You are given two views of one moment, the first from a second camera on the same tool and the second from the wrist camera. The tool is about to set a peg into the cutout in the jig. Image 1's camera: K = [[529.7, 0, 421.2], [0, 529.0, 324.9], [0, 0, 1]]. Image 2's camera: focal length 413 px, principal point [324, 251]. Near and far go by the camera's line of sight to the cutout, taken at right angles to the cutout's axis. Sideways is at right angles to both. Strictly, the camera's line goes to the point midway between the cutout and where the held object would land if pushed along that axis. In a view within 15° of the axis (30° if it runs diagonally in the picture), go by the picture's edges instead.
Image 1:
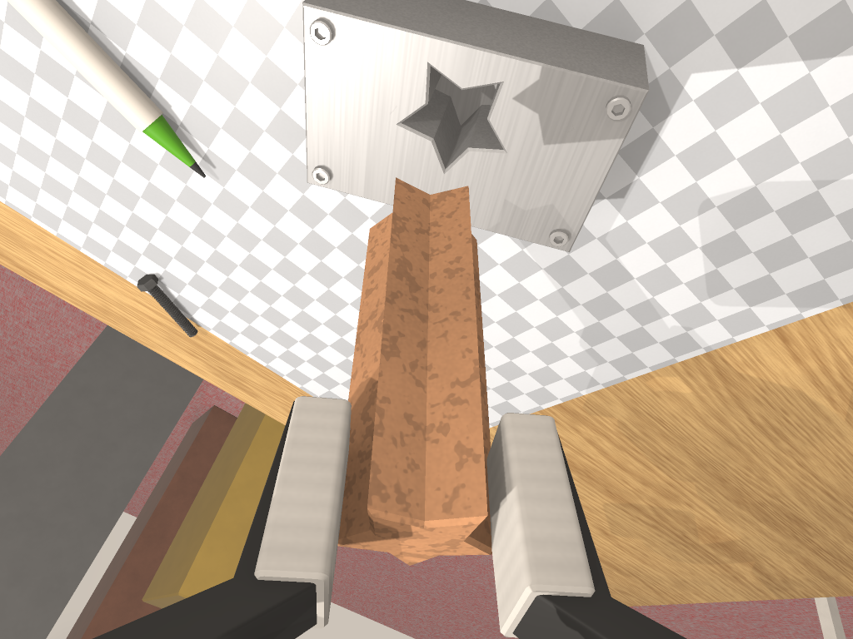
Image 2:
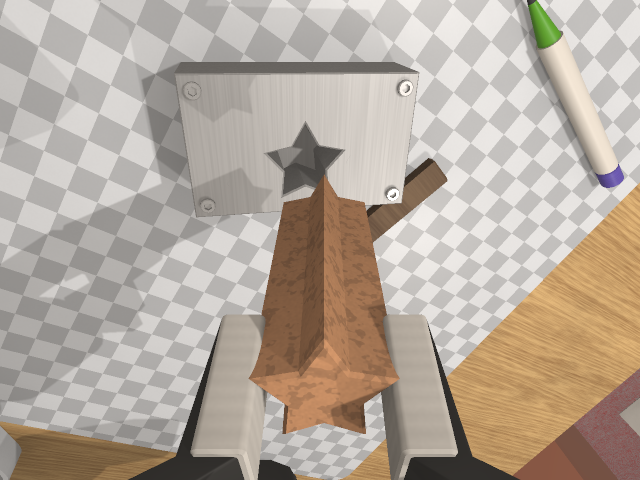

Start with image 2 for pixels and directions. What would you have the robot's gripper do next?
Tilt the peg's tail end 11 degrees right and 5 degrees farther from the camera, pivoting on its tip. Shift the peg 1.3 mm right. Then slide it straight in.
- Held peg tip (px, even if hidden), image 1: [426, 218]
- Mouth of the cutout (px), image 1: [455, 121]
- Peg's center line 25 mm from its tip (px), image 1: [424, 301]
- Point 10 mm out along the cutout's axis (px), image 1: [448, 139]
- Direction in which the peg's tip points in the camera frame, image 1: [0.02, -0.78, 0.63]
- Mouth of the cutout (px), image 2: [305, 164]
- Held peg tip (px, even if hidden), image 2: [324, 213]
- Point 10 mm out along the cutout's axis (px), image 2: [309, 173]
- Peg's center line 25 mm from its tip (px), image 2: [324, 254]
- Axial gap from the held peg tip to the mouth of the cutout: 44.3 mm
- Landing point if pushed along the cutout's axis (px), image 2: [301, 164]
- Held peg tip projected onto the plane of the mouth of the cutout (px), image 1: [460, 123]
